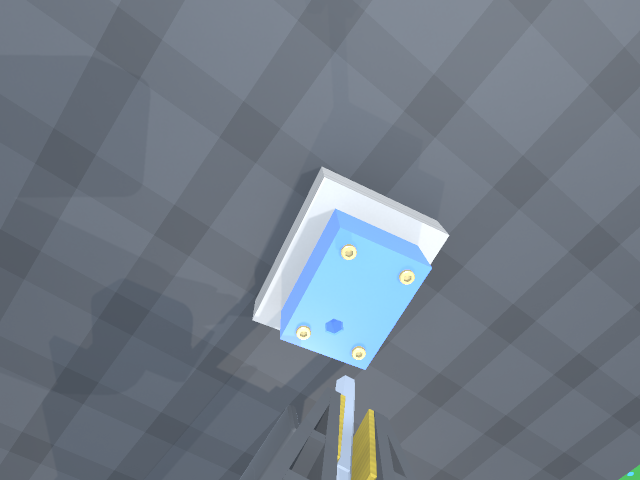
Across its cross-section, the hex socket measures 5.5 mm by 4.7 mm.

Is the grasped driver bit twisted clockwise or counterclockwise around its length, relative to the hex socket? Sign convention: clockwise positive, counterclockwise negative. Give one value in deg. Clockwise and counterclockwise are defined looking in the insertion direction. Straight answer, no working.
-1
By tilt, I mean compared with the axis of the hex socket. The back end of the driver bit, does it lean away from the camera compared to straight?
No
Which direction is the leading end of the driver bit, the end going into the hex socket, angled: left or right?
right
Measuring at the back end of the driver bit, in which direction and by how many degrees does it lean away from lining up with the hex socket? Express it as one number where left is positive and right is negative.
+6°
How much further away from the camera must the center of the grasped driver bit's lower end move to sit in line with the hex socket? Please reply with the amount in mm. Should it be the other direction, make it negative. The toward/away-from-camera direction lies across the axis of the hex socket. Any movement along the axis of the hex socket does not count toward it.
-0.2
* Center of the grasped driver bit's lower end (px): [346, 384]
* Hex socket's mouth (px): [334, 327]
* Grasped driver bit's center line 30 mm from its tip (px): [339, 456]
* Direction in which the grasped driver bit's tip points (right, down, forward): [0.10, -0.11, 0.99]
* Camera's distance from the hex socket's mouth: 13.4 cm
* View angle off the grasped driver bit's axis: 25°
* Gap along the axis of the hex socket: 24.7 mm
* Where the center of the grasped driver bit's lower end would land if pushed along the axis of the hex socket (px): [337, 327]
